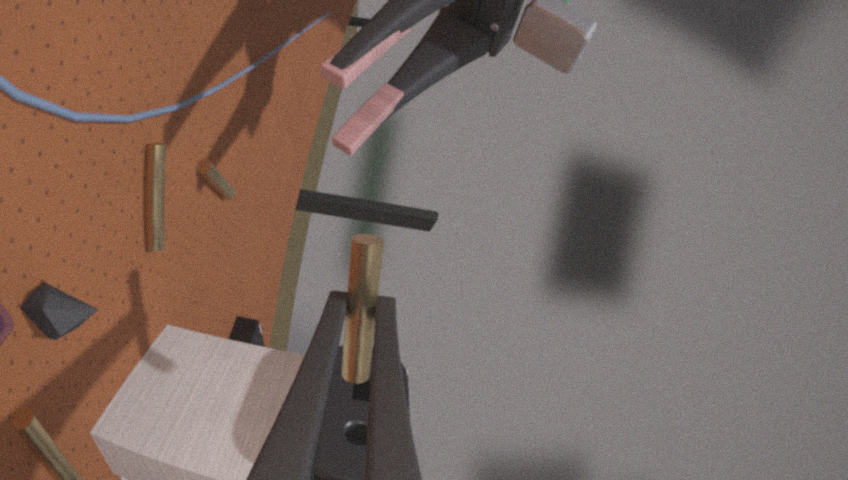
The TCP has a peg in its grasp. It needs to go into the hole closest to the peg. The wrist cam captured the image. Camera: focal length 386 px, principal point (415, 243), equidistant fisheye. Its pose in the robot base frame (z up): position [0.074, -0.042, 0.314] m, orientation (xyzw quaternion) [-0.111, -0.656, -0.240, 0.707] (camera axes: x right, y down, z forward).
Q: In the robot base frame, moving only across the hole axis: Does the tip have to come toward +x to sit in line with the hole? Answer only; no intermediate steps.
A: Yes
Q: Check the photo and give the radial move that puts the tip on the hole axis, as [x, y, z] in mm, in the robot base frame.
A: [2.3, -0.2, 4.1]
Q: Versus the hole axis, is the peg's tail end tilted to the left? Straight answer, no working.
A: Yes
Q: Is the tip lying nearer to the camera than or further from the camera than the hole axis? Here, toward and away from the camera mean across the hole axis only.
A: Further
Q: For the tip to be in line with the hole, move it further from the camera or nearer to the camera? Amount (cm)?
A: Nearer, 0.21 cm
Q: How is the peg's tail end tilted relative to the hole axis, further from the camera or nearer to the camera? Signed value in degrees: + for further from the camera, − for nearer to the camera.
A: 5
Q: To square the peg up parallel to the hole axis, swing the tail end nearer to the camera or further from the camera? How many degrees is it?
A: Nearer, 5°
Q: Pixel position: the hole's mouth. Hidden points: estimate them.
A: (358, 432)
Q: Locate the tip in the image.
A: (355, 374)
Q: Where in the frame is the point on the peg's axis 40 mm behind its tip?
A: (365, 265)
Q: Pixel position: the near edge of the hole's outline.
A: (357, 443)
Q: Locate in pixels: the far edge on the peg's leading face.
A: (357, 366)
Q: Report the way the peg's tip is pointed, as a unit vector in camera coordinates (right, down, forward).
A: [-0.14, 0.94, 0.31]
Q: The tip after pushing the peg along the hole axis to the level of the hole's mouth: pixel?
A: (348, 426)
